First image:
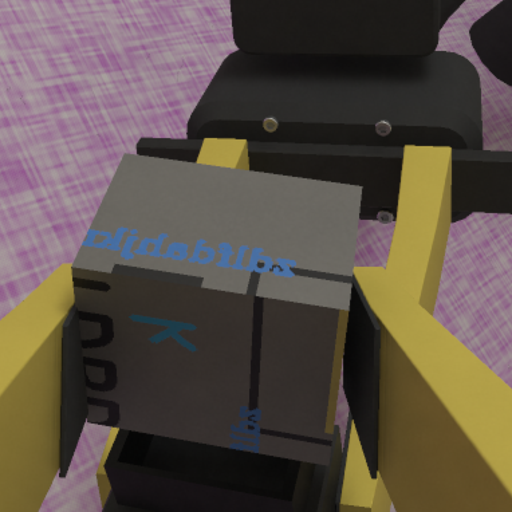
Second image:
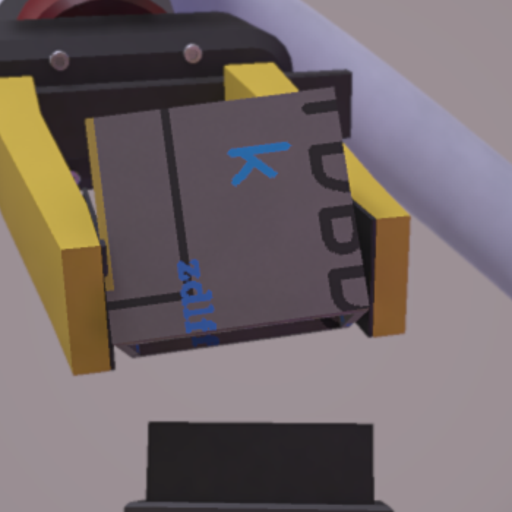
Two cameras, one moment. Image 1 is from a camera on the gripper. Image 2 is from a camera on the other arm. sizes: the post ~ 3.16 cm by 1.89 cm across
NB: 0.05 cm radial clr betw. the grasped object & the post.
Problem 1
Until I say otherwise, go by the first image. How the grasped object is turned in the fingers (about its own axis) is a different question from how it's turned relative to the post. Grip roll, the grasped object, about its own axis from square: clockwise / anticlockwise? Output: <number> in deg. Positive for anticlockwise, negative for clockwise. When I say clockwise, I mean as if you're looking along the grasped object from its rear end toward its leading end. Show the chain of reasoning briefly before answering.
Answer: Across its leading end, its midline runs from (111,359) to (336,397)
Square in the fingers, that would run from (107,377) to (336,378)
So it's rolled about 11° clockwise
=> -11

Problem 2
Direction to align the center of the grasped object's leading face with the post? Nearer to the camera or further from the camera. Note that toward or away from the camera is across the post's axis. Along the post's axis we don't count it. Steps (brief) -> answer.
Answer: The first image: leading end at (222,377), post at (212,429)
The second image: leading end at (241,336), post at (264,425)
Let g be the gap along the axis, d the offset away from the first image's camera, and s the offset to the right in the first image
s ≈ 3.5 mm
In the first image it looks 6.7 mm out along the axis: 0.58 g + 0.82 d - 0.02 s = 6.7
In the second image it looks 13.2 mm out along the axis: 1.0 g + 0.04 d + 0.02 s = 13.2
Solving: g = 13.2 mm, d = -1.1 mm
=> Further

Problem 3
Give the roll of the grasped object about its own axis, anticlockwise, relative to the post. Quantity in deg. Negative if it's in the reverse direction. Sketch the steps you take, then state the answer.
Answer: Across its leading end, its midline runs from (111,359) to (336,397)
Matched to the post, that would run from (115,350) to (335,406)
So it's rolled about 5° anticlockwise
=> 5

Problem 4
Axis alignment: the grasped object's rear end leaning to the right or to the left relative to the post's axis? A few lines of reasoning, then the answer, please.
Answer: Leading end at (222,377)
30 mm back along its center line: (225,239)
If it were straight, that would be at (191,241)
The difference has a component of 33.5 px to the right
At about 7.18 px/mm, that's 33.5 / 7.18 = 4.7 mm
Its rear end leans asin(4.7 / 30) = 9° that way, so its leading end points to the left
=> Right
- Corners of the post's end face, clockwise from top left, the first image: (144,368), (316,394), (291,501), (103,466)
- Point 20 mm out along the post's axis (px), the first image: (192,351)
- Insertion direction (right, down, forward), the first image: [0.12, 0.84, 0.53]
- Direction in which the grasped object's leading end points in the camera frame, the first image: [-0.04, 0.85, 0.53]
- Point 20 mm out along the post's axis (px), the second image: (265,293)
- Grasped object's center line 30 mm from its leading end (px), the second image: (214,146)
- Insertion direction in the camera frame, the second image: [-0.01, 0.98, -0.19]
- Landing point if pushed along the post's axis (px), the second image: (240,424)
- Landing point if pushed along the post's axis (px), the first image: (234,428)

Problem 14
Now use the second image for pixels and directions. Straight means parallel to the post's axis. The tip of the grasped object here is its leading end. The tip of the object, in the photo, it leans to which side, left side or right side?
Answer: right

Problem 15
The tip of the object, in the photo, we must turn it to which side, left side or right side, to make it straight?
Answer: left

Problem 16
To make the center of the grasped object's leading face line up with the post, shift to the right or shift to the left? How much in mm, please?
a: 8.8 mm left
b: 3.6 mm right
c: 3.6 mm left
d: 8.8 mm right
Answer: b

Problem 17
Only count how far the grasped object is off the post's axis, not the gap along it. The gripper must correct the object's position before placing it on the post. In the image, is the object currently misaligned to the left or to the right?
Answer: To the left
